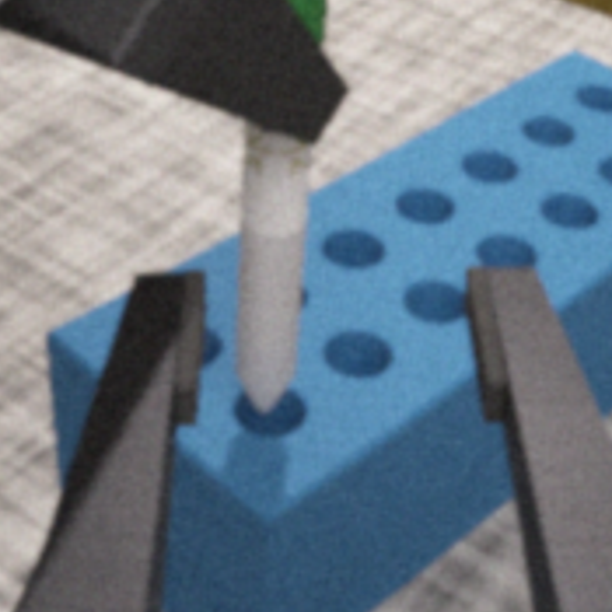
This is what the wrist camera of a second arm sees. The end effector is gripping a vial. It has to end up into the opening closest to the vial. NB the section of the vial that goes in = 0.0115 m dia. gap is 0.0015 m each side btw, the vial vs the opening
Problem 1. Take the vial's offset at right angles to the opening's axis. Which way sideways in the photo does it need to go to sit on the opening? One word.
right
